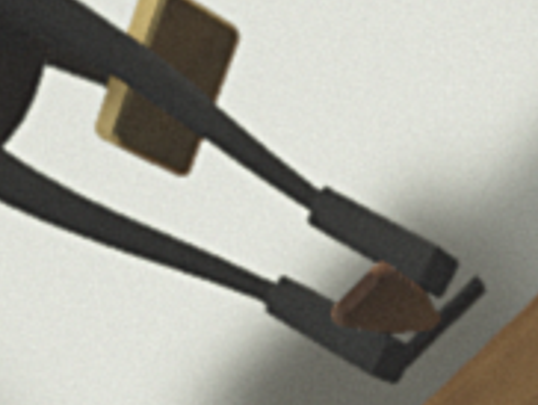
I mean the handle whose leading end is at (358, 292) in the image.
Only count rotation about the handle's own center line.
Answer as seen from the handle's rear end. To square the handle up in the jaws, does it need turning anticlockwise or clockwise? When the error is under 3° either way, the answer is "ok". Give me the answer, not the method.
clockwise

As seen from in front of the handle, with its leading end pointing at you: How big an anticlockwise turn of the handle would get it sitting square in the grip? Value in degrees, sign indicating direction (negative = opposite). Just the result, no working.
18

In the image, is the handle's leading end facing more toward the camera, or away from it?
toward

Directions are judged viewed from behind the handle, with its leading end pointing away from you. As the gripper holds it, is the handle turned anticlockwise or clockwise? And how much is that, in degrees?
anticlockwise, 18°

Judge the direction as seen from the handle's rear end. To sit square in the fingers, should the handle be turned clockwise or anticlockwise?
clockwise
